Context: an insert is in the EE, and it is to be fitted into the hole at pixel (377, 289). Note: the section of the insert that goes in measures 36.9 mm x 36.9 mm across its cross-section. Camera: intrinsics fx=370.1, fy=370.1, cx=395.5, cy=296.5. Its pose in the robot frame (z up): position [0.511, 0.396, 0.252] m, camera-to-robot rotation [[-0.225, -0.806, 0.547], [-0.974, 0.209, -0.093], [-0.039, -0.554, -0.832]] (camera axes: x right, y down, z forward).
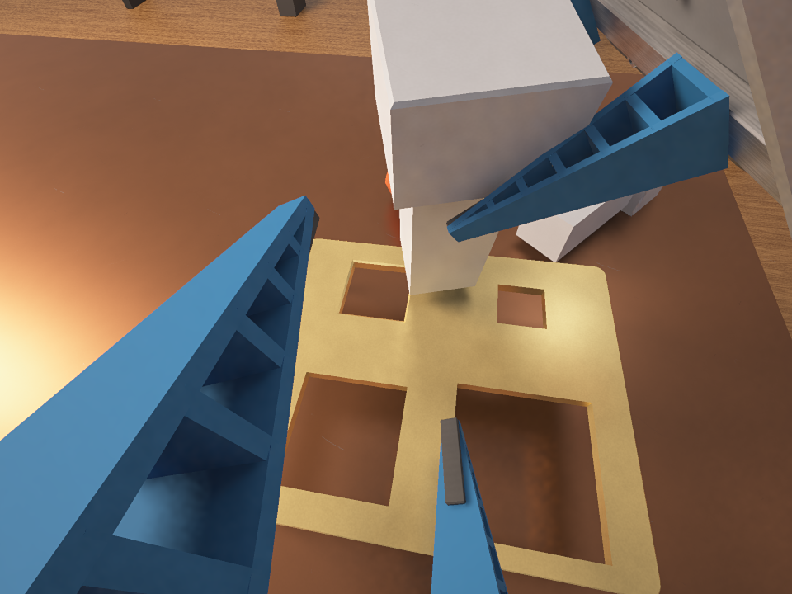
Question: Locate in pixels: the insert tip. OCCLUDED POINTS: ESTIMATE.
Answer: (436, 261)
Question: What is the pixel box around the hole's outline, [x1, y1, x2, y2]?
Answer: [338, 261, 413, 320]
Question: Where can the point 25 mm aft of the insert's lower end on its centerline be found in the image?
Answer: (440, 238)
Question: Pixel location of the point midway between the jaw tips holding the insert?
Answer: (436, 180)
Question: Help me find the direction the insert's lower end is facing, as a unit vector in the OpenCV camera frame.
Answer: [0.02, 0.38, 0.93]
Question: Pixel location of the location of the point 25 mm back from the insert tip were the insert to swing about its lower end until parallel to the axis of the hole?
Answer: (439, 231)
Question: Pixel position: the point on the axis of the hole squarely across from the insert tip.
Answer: (375, 278)
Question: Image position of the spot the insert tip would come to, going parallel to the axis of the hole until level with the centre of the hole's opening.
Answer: (435, 272)
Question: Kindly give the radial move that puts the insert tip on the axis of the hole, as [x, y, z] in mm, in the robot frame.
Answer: [-3.2, 36.3, 0.0]
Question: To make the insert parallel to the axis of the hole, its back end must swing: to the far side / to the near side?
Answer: far side
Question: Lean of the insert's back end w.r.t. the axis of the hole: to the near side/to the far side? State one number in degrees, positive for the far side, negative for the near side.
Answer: -11
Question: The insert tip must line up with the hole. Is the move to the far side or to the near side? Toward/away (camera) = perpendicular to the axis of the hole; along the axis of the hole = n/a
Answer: near side
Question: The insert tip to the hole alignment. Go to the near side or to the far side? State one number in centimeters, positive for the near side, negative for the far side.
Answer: +1.1
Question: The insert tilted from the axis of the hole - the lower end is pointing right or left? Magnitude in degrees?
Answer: 1° left
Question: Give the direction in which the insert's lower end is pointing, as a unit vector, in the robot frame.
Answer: [0.20, -0.03, -0.98]
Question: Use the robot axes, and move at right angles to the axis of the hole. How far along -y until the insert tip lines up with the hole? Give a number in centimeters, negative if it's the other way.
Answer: -3.6
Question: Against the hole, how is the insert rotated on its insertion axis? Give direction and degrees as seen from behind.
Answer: Anticlockwise 17°
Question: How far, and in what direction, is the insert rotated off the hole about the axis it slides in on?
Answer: 17 degrees counterclockwise
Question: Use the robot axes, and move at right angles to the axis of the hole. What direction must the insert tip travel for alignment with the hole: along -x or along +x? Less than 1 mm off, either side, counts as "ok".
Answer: -x
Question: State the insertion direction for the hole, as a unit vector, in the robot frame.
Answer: [0.00, 0.00, -1.00]
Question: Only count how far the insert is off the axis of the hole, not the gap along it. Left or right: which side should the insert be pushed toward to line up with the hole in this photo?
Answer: left
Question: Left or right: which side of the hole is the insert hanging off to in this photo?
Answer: right
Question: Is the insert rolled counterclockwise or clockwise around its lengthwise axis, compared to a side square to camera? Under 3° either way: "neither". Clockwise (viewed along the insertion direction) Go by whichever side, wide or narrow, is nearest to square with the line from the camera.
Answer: counterclockwise
